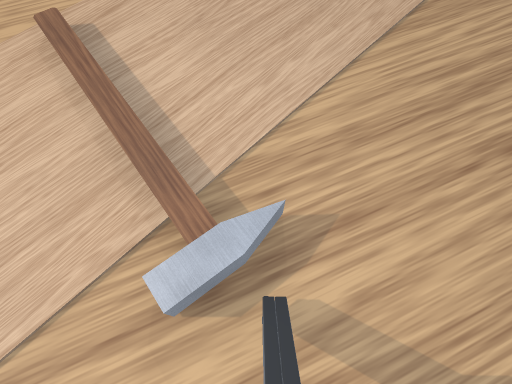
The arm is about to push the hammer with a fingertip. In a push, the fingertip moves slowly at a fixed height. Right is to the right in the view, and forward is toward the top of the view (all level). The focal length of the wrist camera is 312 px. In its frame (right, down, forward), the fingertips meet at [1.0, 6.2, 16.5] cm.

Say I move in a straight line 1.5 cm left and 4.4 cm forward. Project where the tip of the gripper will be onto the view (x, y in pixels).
[246, 229]

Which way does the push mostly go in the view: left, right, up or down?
up

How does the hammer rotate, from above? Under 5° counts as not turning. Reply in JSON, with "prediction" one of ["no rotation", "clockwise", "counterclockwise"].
{"prediction": "counterclockwise"}

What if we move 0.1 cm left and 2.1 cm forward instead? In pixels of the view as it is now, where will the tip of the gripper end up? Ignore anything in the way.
[270, 268]

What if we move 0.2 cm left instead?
[271, 309]

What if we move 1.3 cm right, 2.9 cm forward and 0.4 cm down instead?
[294, 257]
